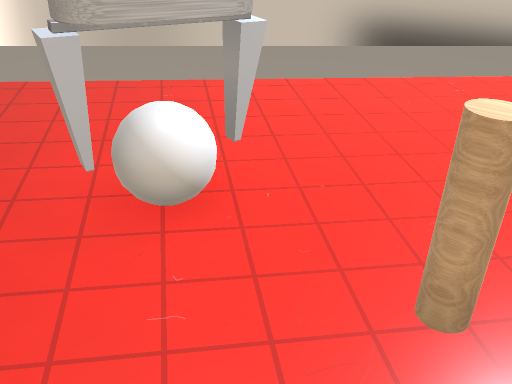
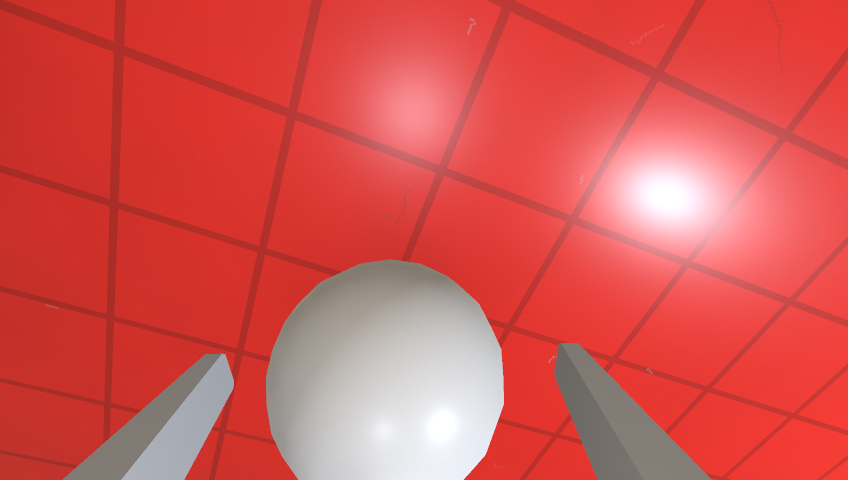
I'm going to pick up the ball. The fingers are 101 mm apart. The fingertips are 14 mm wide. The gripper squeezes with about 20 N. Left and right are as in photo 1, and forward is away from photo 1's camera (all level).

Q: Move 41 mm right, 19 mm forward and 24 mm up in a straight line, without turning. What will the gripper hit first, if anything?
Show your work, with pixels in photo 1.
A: Path of the gripper's tip: [165, 152] to [226, 111]
Height above the table: 34 mm to 58 mm
After 18 mm, a finger hits the ball at [114, 151].
Answer: The ball
